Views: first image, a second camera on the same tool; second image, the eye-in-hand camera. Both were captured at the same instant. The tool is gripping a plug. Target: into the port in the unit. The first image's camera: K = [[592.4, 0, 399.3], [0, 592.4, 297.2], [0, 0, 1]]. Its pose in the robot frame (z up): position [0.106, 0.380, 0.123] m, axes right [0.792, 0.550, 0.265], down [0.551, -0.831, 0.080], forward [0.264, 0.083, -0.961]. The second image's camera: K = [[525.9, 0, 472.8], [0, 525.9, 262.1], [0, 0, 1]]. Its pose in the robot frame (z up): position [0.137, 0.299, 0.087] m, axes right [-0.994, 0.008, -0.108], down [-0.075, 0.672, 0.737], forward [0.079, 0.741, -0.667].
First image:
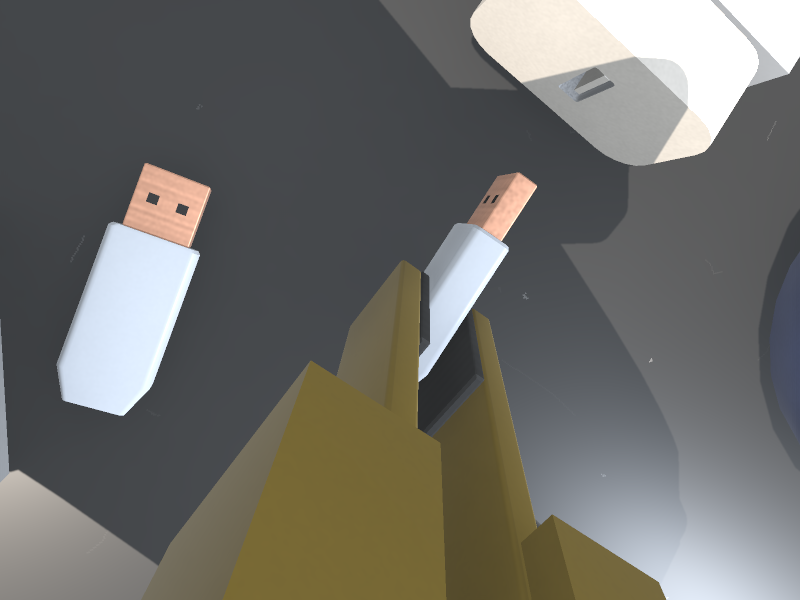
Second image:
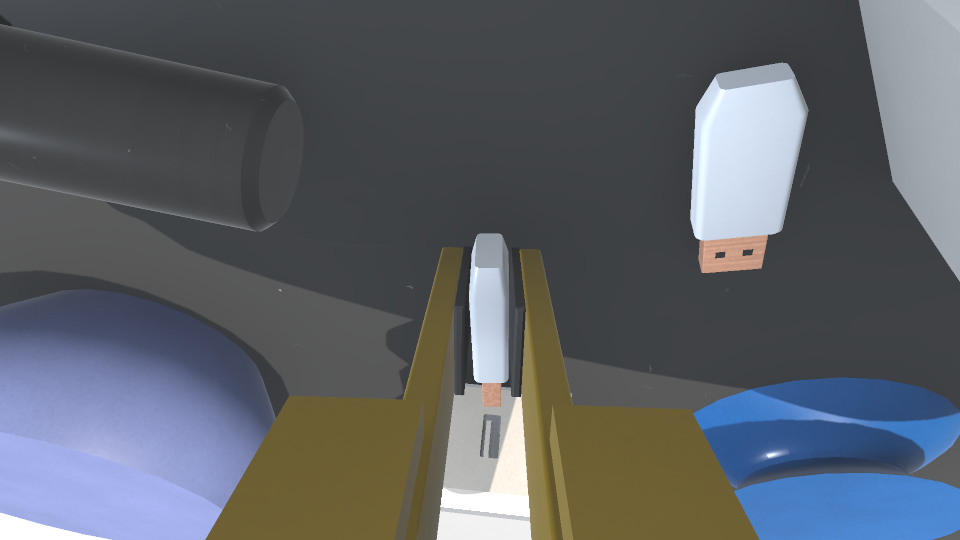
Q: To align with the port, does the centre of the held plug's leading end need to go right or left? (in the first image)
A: Right
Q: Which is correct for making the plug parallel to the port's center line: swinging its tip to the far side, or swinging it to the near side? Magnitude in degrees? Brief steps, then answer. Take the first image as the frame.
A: If it were straight, the plug would be seen about 70° from end-on
It's seen about 77° from end-on
Its tail end leans 77 - 70 = 7° to the far side, so its tip points to the near side
Answer: 7 degrees to the far side
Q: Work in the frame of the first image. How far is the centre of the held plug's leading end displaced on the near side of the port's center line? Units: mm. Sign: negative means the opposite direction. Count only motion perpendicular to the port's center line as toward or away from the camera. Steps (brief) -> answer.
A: The first image: tip at (517, 180), port at (585, 85)
The second image: tip at (492, 387), port at (490, 435)
Let g be the gap along the axis, d the offset away from the first image's camera, and s the offset to the right in the first image
s ≈ -1.0 mm
In the first image it looks 19.6 mm out along the axis: 0.87 g + 0.5 d = 19.6
In the second image it looks 11.8 mm out along the axis: 0.41 g + 0.88 d - 0.25 s = 11.8
Solving: g = 20.5 mm, d = 3.6 mm
Answer: -3.6
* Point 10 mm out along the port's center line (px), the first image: (556, 129)
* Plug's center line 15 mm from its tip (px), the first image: (472, 247)
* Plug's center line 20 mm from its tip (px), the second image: (491, 334)
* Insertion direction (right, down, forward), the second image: [0.01, 0.67, 0.74]
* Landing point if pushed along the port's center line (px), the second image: (491, 423)
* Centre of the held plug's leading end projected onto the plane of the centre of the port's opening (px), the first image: (575, 91)
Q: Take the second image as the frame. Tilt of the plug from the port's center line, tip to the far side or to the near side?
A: Near side
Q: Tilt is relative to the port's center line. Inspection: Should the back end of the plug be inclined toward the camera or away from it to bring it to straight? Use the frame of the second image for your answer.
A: The back end should be inclined 7° toward the camera.
